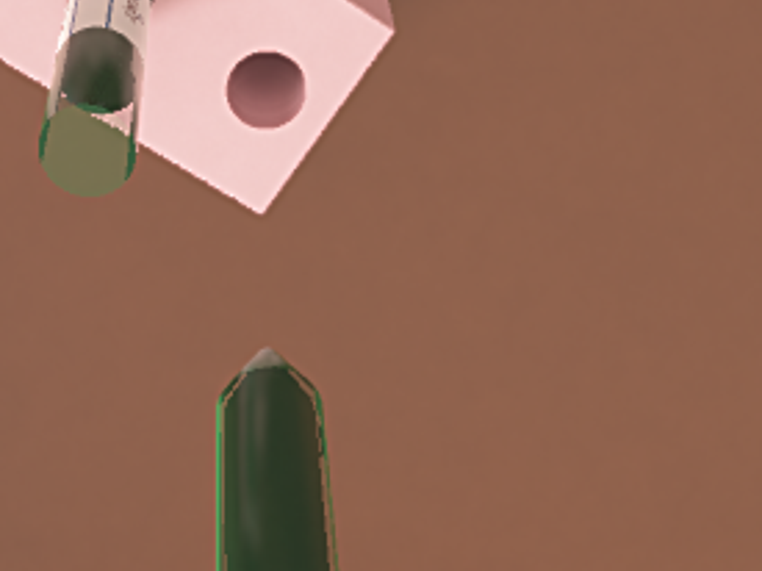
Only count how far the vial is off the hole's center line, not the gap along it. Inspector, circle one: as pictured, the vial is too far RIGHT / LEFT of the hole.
Left
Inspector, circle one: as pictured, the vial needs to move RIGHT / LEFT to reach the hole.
Right
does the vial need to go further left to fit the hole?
no
